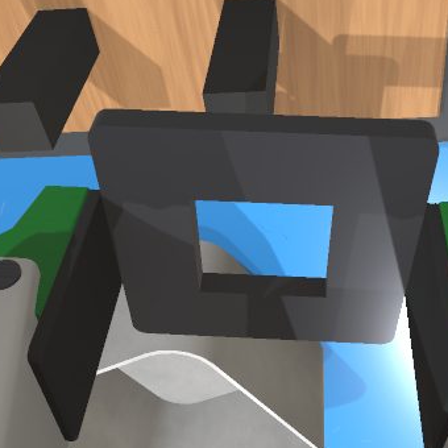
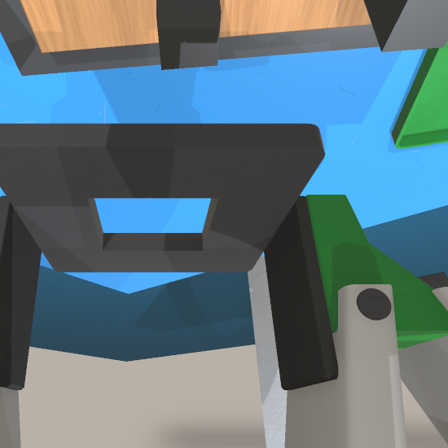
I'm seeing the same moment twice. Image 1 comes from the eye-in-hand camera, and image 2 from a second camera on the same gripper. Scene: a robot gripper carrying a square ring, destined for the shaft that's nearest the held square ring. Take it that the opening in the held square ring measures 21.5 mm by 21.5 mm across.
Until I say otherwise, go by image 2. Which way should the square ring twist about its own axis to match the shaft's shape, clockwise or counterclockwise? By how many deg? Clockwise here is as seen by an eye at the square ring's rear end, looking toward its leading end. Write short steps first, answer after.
Across its leading end, its midline runs from (29, 208) to (275, 208)
Matched to the shaft, that would run from (33, 214) to (278, 202)
So it's rolled about 6° clockwise
Answer: Counterclockwise, 6°
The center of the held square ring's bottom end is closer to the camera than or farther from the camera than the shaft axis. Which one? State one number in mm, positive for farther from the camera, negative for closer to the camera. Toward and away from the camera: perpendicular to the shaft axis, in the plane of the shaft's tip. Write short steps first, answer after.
Image 2: leading end at (152, 208), shaft at (189, 43)
Image 1: leading end at (264, 232), shaft at (237, 118)
Let g be the gap along the axis, d the offset away from image 2's camera, and s the offset to the right in image 2
s ≈ -8.3 mm
In image 2 it looks 27.6 mm out along the axis: 0.62 g + 0.78 d + 0.05 s = 27.6
In image 1 it looks 17.5 mm out along the axis: 0.6 g - 0.78 d + 0.17 s = 17.5
Solving: g = 38.5 mm, d = 5.3 mm
Answer: 5.3
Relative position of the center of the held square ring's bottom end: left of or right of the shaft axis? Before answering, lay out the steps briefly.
Leading end at (152, 208), shaft at (189, 43)
Gap along the axis ≈ 38.6 mm
Pushed straight on, it lands at (152, 64)
Its miss has a component of 36.8 px left
Scale that way ≈ 4.41 px/mm
Offset = 36.8 / 4.41 = 8.3 mm
Answer: Left
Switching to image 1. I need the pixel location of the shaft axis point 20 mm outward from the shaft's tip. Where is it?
(228, 180)
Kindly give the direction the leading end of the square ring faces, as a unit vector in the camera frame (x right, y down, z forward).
[0.05, -0.69, 0.73]
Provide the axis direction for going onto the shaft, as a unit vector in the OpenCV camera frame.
[0.05, -0.69, 0.73]
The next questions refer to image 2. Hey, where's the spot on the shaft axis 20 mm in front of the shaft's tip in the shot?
(192, 112)
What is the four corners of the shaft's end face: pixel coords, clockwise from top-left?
(156, 17), (221, 11), (217, 65), (161, 70)
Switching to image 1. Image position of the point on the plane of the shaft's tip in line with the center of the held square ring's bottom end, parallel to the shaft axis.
(275, 97)
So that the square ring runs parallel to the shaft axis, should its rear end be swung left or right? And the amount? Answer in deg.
0°
